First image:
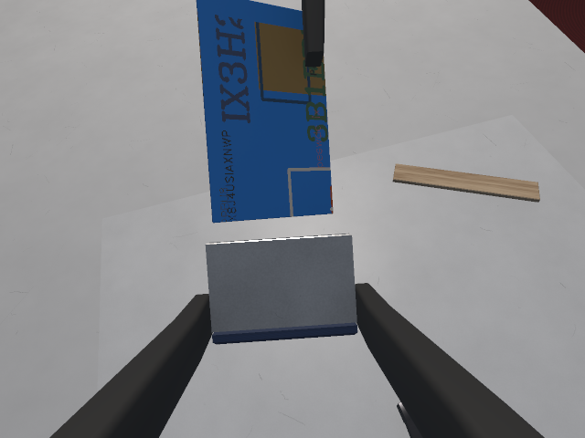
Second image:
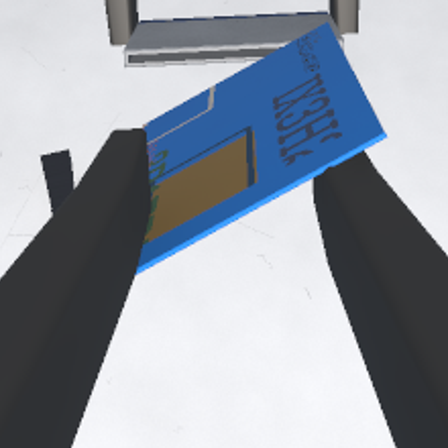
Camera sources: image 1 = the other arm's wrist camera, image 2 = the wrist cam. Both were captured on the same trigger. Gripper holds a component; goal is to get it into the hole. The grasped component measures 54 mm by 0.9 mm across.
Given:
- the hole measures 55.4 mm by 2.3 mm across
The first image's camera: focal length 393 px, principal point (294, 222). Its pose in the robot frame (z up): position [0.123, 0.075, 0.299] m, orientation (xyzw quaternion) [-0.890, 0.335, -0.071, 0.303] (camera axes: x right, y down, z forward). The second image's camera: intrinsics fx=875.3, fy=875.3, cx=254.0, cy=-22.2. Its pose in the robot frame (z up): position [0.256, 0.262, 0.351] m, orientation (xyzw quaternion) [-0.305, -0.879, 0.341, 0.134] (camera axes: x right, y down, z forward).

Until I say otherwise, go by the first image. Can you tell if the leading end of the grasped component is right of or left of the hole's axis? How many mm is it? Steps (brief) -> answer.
Leading end at (277, 218), hole at (278, 238)
Gap along the axis ≈ 8.0 mm
Pushed straight in, it lands at (278, 237)
Its miss has a component of 0.1 px left
Scale that way ≈ 2.48 px/mm
Offset = 0.1 / 2.48 = 0.0 mm
Answer: 0.0 mm
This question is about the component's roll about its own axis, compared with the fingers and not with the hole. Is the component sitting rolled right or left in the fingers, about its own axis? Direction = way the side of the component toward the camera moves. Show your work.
Across its leading end, its midline runs from (216, 222) to (330, 213)
Square in the fingers, that would run from (214, 222) to (340, 213)
So it's rolled about 27° right
Answer: Right
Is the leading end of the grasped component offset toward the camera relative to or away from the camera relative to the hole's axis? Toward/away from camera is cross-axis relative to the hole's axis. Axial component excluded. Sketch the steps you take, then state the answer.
The first image: leading end at (277, 218), hole at (278, 238)
The second image: leading end at (235, 75), hole at (234, 53)
Let g be the gap along the axis, d the offset away from the first image's camera, and s the offset to the right in the first image
s ≈ 0.0 mm
In the first image it looks 8.3 mm out along the axis: 1.0 g + 0.08 d = 8.3
In the second image it looks 5.4 mm out along the axis: 0.24 g + 0.97 d + 0.08 s = 5.4
Solving: g = 8.0 mm, d = 3.6 mm
Answer: Away
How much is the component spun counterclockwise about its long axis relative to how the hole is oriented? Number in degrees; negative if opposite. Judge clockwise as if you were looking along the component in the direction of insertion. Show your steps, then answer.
Across its leading end, its midline runs from (216, 222) to (330, 213)
Matched to the hole, that would run from (214, 222) to (340, 213)
So it's rolled about 27° counterclockwise
Answer: 27
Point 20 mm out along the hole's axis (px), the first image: (275, 188)
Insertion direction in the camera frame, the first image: [0.06, 1.00, 0.04]
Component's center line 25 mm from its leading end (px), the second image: (235, 103)
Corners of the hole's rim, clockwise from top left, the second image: (128, 54), (339, 44), (339, 52), (129, 63)
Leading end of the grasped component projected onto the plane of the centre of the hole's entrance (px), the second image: (235, 67)
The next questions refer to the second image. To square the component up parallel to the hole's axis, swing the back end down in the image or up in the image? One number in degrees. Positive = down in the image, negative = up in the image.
0
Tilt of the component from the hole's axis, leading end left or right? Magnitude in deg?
0°
